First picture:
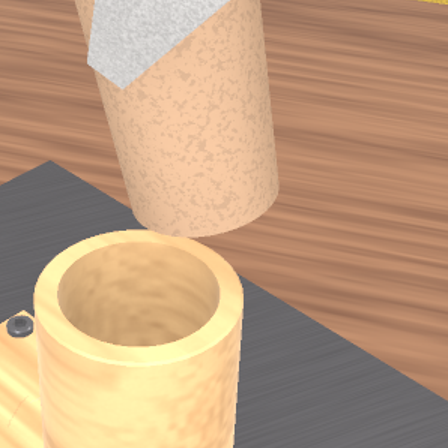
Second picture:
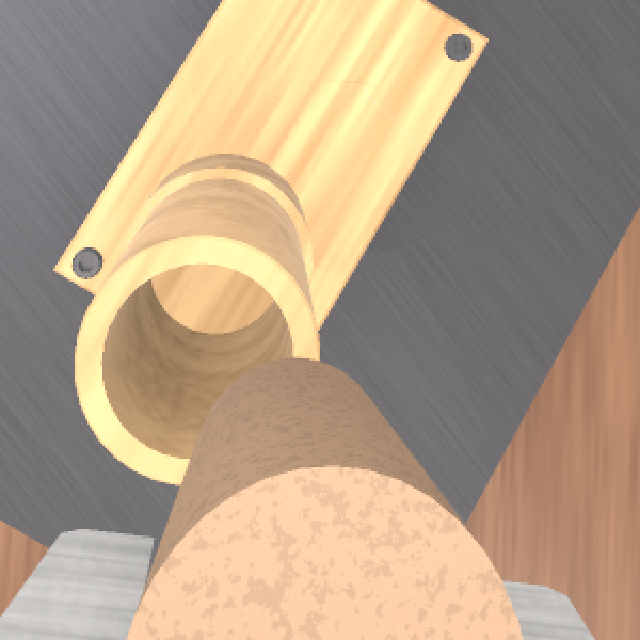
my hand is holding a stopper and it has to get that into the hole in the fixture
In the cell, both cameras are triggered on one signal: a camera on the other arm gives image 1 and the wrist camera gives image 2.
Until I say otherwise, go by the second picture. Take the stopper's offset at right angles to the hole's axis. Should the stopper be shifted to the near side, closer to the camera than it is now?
Yes

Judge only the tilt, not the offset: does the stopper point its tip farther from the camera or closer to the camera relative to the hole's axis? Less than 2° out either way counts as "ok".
Farther

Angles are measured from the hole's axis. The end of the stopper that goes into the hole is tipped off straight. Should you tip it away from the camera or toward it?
toward
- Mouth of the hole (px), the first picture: [138, 291]
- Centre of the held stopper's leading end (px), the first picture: [205, 194]
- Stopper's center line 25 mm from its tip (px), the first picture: [178, 51]
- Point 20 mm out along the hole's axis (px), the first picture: [139, 186]
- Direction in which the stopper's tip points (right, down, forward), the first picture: [0.17, 0.83, 0.53]
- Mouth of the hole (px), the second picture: [198, 360]
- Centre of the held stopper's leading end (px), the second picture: [292, 464]
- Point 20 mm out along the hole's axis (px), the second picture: [182, 439]
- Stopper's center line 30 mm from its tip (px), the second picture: [311, 596]
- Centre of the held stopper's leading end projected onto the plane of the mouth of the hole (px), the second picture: [289, 416]
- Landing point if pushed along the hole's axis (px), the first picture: [202, 252]

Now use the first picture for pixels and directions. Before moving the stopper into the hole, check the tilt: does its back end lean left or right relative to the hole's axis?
Left

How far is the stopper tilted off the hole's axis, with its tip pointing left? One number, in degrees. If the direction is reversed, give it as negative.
-11
